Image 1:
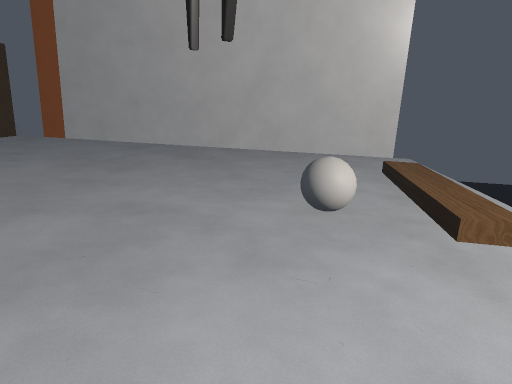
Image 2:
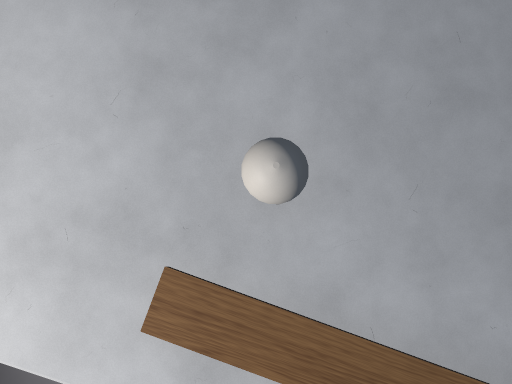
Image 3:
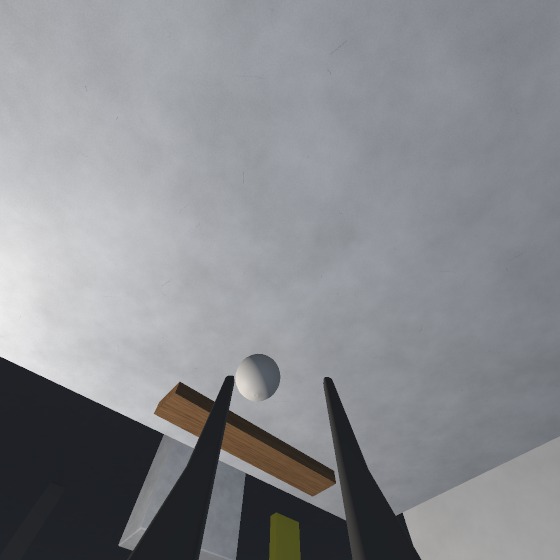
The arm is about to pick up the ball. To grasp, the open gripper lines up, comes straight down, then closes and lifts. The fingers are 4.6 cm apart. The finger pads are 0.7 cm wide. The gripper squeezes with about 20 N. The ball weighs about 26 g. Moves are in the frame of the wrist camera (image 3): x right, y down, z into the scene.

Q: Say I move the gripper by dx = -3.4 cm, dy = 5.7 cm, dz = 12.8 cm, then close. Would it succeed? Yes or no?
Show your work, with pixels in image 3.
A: Open fingertips: (221, 388) and (267, 389)
Their height above the table: 2.6 cm
Way in: a finger hits the ball at (267, 398).
Answer: No
